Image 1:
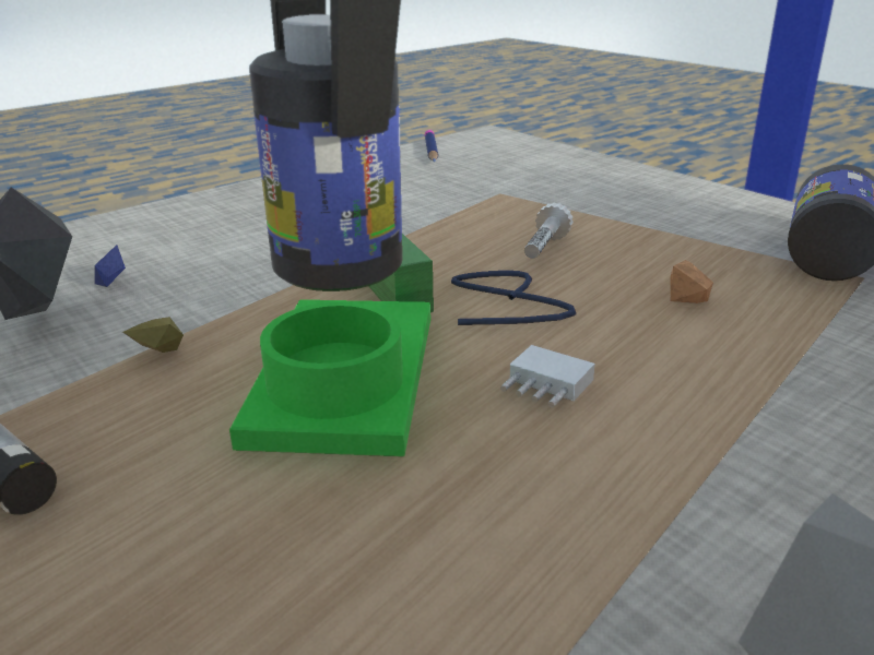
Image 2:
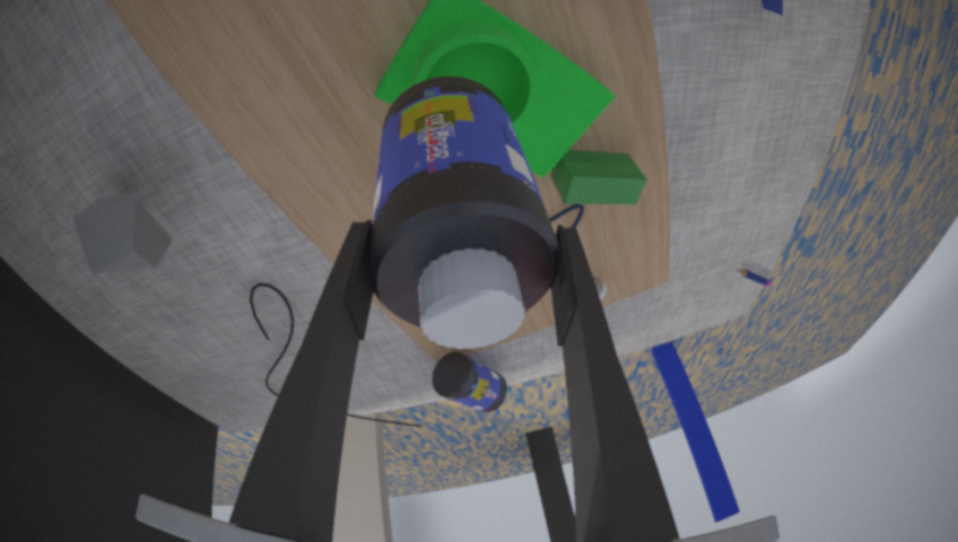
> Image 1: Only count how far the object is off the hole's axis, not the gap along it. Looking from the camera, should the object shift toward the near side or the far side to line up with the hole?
Far side
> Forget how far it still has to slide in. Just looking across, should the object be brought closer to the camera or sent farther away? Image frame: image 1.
farther away
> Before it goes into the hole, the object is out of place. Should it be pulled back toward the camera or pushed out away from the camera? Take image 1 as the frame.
Pushed out
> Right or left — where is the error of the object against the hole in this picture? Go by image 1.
Right
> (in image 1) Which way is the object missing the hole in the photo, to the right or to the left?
It's missing it to the right.
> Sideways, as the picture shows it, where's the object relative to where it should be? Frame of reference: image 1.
Too far right
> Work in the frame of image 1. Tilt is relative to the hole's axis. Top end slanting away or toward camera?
toward
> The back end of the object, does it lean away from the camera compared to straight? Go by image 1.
No
